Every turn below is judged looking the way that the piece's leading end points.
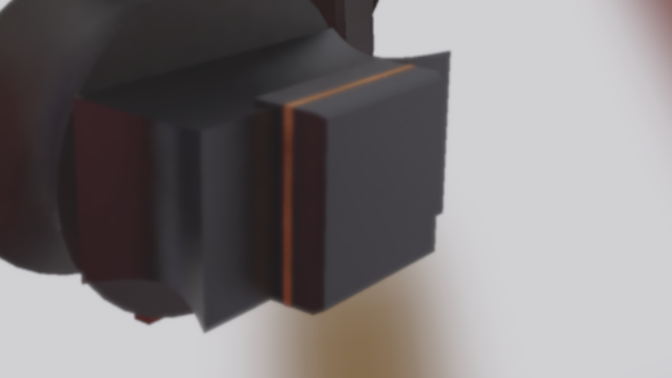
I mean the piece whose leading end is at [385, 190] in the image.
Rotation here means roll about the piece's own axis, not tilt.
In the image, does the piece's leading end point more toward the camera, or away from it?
toward
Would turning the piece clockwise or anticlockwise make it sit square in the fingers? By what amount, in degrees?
4.3° clockwise
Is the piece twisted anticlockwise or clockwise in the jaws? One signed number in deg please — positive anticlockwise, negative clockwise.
4.3
